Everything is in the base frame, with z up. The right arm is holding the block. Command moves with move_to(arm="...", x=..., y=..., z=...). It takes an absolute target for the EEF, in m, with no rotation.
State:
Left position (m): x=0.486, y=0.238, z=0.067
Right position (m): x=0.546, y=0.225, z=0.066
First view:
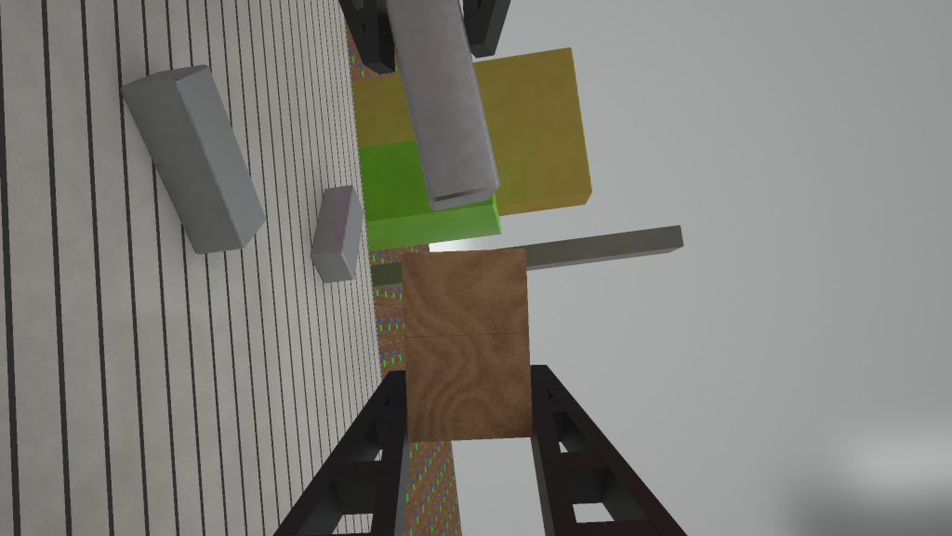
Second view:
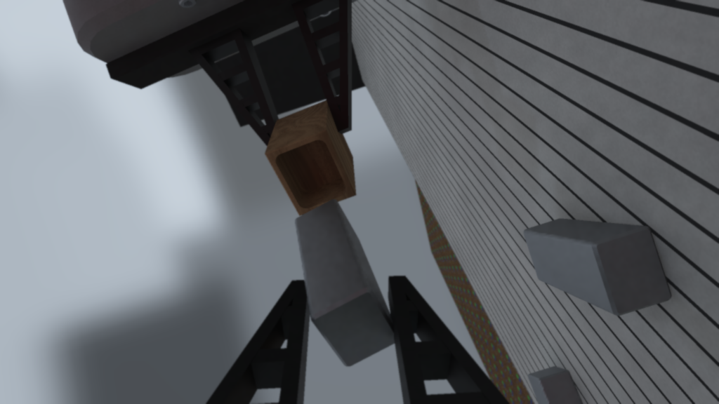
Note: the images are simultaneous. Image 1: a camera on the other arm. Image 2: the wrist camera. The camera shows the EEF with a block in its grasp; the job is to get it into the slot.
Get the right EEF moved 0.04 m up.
move_to(arm="right", x=0.546, y=0.225, z=0.106)
